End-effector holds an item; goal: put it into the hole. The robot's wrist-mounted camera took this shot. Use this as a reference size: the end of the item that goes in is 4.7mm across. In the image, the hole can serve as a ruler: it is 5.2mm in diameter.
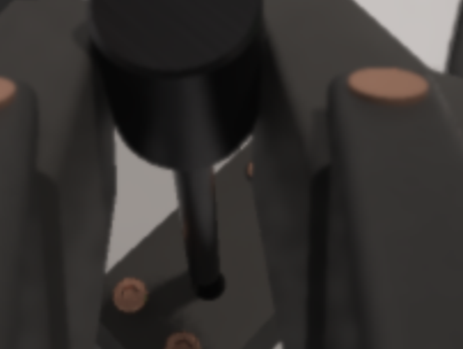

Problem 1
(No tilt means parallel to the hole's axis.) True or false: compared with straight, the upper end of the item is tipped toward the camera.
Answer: True
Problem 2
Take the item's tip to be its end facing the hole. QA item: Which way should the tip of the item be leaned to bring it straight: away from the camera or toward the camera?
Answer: The tip should be leaned 4.8° toward the camera.
